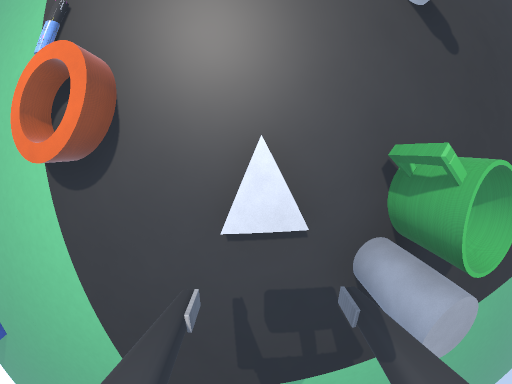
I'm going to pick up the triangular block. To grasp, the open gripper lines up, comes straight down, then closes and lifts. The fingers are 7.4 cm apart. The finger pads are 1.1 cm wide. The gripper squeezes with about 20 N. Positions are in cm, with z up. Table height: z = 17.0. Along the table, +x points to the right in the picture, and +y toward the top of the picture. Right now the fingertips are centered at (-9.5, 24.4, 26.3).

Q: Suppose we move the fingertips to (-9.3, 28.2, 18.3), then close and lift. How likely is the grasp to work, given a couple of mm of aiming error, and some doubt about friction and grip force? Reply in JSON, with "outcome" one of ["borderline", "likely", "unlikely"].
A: {"outcome": "borderline"}

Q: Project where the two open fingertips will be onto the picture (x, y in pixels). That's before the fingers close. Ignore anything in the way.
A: (219, 199) and (311, 199)

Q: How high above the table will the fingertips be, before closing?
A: 1.3 cm
